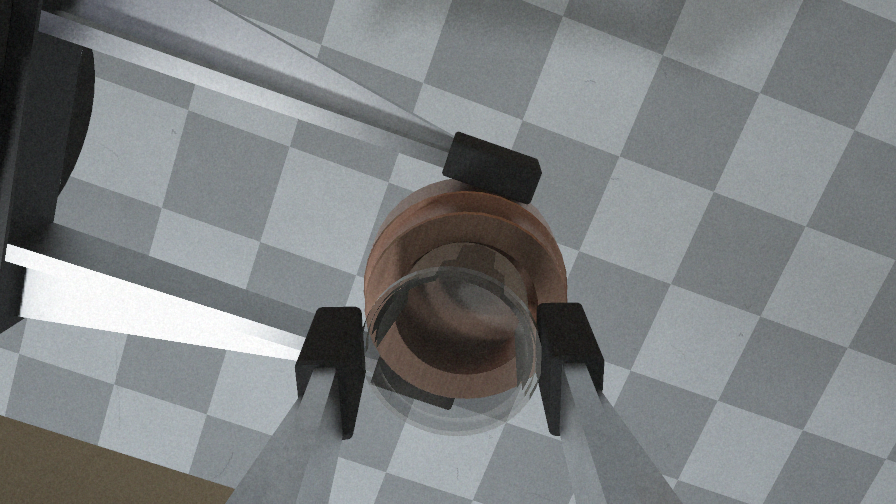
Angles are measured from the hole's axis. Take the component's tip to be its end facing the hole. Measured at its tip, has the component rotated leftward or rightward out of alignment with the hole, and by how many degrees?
Rightward, 7°
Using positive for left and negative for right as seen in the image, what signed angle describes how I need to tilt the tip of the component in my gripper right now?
7°
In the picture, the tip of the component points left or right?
right
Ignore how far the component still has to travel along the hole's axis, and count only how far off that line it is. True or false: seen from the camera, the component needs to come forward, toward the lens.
False
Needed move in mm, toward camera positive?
-3 mm
